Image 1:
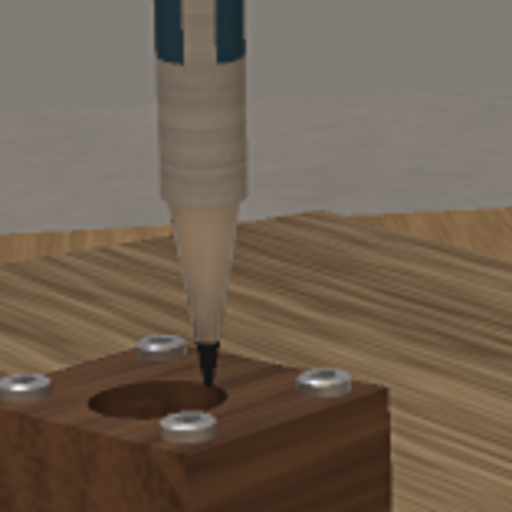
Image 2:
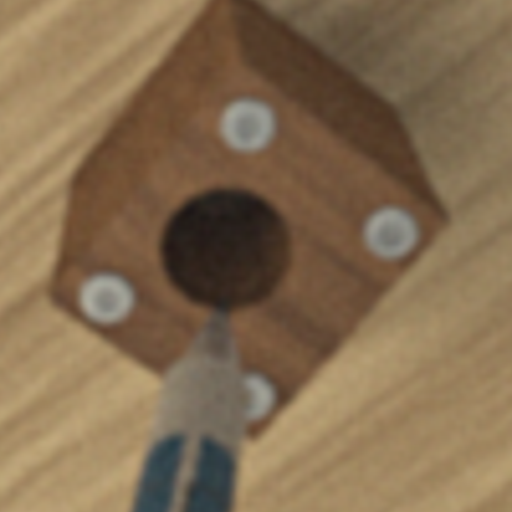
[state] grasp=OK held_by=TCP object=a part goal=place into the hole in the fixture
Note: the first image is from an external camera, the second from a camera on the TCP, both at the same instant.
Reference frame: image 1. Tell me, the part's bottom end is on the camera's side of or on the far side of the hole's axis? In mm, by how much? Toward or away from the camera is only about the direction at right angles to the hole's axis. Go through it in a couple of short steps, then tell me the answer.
Image 1: leading end at [208, 385], hole at [157, 399]
Image 2: leading end at [223, 302], hole at [226, 250]
Let g be the gap along the axis, d the offset away from image 1's camera, and s the offset to the right in image 1
s ≈ 6.2 mm
In image 1 it looks 1.3 mm out along the axis: 0.96 g + 0.27 d = 1.3
In image 2 it looks -0.9 mm across the axis (right is positive): 1.0 d + 0.07 s = -0.9
Solving: g = 1.7 mm, d = -1.3 mm
Final answer: 1.3 mm to the camera's side
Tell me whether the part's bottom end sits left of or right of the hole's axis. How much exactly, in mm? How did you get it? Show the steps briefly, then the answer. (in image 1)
Leading end at [208, 385], hole at [157, 399]
Gap along the axis ≈ 1.8 mm
Pushed straight in, it lands at [209, 399]
Its miss has a component of 51.9 px right
Scale that way ≈ 8.33 px/mm
Offset = 51.9 / 8.33 = 6.2 mm
Final answer: 6.2 mm right
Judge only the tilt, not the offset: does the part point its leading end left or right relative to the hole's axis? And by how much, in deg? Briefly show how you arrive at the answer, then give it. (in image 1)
Leading end at [208, 385]
30 mm back along its center line: [202, 141]
If it were straight, that would be at [193, 134]
The difference has a component of 7.9 px right
At about 8.72 px/mm, that's 7.9 / 8.72 = 0.9 mm
Its rear end leans asin(0.9 / 30) = 2° that way, so its leading end points left
Final answer: 2 deg left
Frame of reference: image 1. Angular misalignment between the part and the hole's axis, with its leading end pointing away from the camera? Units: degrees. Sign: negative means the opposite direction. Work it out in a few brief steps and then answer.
If it were straight, the part would be seen about 75° from end-on
It's seen about 68° from end-on
Its rear end leans 75 - 68 = 7° towards the camera, so its leading end points away from the camera
Final answer: 7
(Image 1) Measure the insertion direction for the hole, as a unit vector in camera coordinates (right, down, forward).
[0.03, 0.94, 0.35]
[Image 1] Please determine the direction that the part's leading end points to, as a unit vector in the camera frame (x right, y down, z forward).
[-0.01, 0.89, 0.46]
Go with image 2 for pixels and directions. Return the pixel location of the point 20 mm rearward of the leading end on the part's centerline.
[208, 379]
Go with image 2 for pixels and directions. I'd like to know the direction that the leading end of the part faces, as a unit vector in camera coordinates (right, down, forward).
[0.13, -0.41, 0.90]
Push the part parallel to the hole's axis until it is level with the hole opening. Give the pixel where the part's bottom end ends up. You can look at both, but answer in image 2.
[223, 296]
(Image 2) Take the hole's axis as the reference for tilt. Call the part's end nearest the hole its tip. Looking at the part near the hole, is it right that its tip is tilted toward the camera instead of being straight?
Yes
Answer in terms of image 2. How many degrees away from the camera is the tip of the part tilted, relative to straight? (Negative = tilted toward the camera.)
-2°
